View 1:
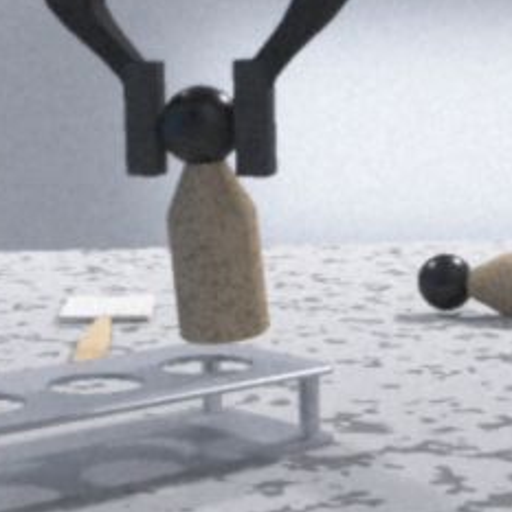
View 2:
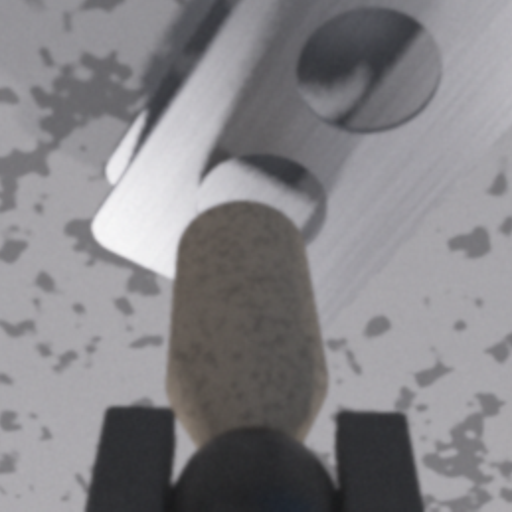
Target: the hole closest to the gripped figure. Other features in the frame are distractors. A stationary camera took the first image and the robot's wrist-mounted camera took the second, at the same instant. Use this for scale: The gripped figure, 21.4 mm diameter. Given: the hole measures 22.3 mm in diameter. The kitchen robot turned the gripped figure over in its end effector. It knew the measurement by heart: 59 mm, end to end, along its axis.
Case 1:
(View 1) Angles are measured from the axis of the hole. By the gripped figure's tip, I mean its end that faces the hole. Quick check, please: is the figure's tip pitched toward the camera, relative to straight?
No
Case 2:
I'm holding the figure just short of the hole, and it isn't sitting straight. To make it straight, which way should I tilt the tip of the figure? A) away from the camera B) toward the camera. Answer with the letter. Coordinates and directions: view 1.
B
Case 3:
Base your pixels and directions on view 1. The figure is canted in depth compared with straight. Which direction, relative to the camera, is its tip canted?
Away from the camera
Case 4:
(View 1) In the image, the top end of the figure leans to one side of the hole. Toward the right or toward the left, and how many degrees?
Toward the left, 5°
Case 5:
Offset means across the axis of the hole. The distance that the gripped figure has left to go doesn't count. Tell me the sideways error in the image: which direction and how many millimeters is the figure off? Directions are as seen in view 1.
Right, 5 mm
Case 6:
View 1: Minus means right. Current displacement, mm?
-5 mm
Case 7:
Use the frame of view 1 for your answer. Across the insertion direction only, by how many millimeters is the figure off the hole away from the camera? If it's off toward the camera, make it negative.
+3 mm
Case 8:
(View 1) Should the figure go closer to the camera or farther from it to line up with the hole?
Closer
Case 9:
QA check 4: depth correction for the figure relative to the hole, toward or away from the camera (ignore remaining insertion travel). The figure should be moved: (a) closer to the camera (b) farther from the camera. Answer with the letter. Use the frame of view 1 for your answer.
a
